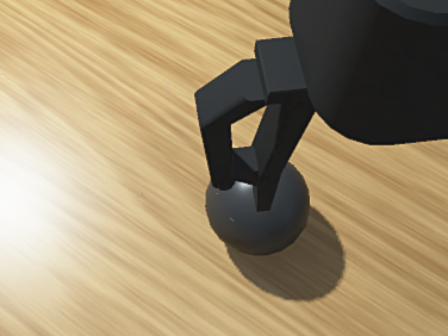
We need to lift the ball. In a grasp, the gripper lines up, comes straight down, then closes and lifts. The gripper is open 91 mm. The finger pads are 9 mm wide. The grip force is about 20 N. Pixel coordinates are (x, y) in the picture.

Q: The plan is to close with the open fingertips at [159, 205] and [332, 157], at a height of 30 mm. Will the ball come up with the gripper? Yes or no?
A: Yes
